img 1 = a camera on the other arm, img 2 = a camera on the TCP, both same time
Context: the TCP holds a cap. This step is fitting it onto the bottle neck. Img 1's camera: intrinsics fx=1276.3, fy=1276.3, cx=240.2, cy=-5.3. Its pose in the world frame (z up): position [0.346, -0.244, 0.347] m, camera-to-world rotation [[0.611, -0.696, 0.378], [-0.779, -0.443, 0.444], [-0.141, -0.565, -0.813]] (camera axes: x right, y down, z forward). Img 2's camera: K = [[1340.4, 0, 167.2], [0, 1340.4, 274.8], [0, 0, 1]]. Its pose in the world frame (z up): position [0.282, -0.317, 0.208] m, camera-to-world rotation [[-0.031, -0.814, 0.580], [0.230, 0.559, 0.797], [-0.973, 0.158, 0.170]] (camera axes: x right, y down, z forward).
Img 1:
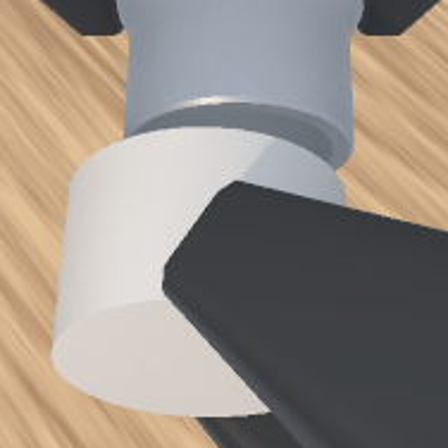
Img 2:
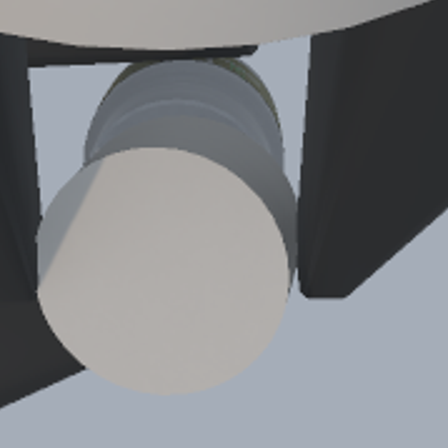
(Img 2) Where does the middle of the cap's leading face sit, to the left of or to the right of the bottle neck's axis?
Right

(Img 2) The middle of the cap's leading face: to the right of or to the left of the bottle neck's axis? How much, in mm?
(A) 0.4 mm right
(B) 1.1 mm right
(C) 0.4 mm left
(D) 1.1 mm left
B

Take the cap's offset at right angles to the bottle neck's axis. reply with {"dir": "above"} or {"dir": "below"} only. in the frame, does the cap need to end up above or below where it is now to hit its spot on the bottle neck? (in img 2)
{"dir": "above"}

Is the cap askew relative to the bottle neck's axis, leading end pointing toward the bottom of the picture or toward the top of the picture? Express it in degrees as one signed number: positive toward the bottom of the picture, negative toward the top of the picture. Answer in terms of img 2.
-1

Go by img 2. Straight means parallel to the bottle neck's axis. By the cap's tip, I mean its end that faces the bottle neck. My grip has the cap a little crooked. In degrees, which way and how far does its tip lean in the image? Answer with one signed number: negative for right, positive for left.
-7°
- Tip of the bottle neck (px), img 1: (238, 151)
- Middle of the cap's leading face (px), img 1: (207, 198)
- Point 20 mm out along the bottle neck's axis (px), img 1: (236, 349)
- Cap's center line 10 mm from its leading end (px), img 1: (204, 291)
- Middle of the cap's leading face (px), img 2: (185, 230)
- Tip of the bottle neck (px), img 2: (177, 196)
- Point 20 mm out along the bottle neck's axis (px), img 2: (169, 242)
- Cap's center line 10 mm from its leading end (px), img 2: (170, 255)
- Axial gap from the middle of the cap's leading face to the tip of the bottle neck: 4.7 mm
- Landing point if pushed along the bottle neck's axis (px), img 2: (186, 220)
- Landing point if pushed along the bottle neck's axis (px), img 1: (208, 154)
